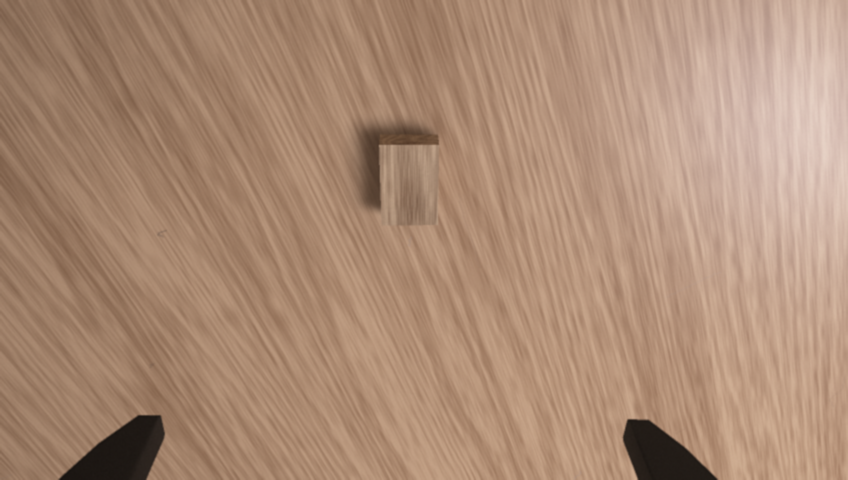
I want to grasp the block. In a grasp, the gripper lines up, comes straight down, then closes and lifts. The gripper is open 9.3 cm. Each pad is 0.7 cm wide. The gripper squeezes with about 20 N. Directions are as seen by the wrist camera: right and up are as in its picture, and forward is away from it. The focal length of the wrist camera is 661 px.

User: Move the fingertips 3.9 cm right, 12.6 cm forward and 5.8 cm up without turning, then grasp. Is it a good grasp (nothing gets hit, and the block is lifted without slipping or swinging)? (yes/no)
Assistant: no

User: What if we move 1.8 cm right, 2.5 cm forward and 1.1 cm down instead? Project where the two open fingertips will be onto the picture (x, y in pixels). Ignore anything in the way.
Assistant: [282, 443] and [669, 446]

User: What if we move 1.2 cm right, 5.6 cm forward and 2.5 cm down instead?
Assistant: [283, 455] and [606, 458]

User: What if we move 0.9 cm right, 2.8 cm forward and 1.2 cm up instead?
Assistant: [246, 344] and [626, 349]

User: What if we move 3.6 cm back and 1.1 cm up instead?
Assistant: [64, 420] and [698, 425]

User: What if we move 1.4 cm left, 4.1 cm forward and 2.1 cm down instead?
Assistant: [171, 461] and [524, 463]
